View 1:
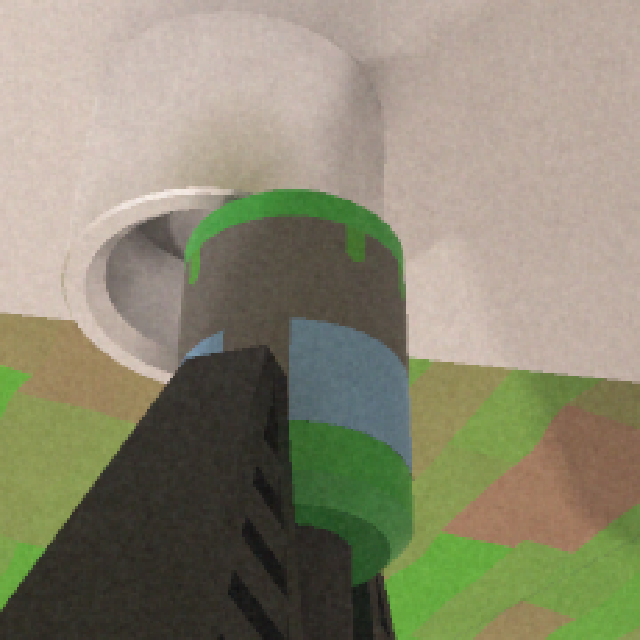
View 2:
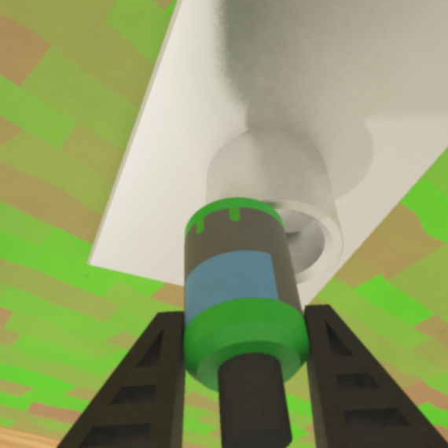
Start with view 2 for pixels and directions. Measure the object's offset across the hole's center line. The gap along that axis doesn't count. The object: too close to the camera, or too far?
Too close
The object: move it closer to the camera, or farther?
Farther
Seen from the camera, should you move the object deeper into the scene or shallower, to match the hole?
Deeper
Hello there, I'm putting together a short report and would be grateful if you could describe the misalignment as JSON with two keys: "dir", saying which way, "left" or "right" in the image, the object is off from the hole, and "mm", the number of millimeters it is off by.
{"dir": "left", "mm": 8.6}
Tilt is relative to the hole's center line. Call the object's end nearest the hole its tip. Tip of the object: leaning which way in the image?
Left
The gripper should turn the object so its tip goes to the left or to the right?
So the tip goes to the right.
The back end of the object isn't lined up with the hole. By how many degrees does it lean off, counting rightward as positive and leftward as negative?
+3.6°
